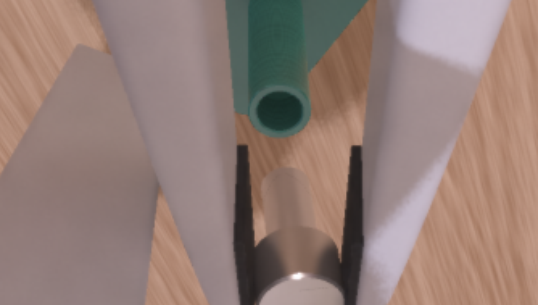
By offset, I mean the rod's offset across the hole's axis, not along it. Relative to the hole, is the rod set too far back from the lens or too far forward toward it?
Too far forward toward the lens, 8 mm.

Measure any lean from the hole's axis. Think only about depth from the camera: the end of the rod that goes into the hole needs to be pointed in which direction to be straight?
Away from the camera

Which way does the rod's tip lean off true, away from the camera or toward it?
Toward

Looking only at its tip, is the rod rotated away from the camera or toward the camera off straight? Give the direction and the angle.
Toward the camera, 4°

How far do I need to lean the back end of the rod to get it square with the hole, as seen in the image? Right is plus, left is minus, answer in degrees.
-3°
